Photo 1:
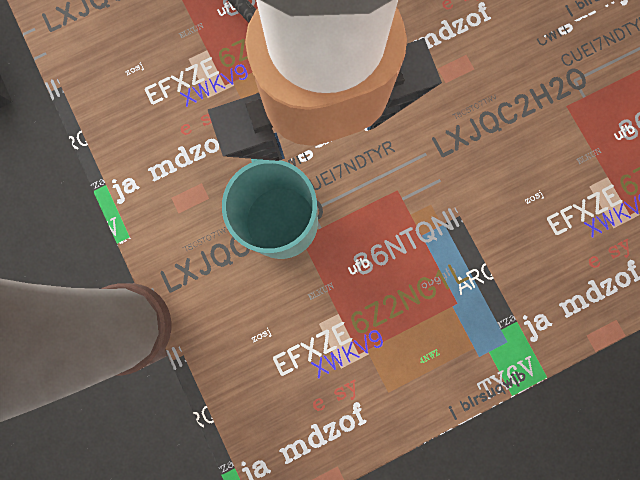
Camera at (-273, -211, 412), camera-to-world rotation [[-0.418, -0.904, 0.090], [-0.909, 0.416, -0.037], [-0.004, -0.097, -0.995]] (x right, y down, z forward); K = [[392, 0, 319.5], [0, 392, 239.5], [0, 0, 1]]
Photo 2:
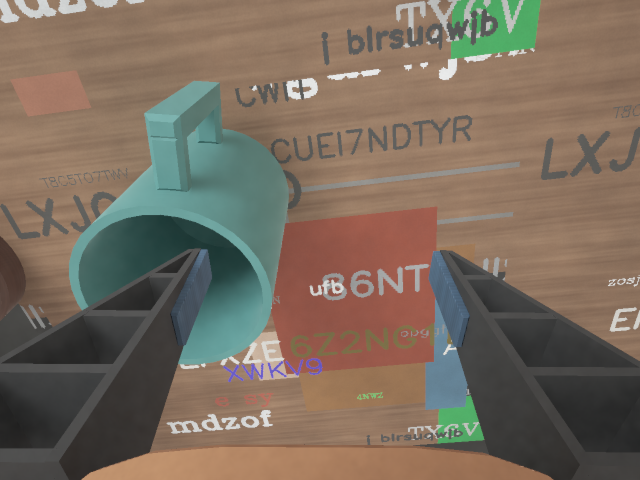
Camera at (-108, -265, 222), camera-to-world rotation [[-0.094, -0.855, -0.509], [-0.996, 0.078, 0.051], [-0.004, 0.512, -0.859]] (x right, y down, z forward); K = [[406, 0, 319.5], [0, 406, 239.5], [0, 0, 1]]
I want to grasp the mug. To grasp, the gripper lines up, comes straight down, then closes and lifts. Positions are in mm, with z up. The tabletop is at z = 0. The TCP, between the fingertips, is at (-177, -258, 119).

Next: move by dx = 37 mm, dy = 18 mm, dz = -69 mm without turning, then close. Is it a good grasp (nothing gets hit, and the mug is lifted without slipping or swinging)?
No.

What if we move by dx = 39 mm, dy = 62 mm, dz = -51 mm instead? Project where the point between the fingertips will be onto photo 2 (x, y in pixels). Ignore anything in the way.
(144, 113)
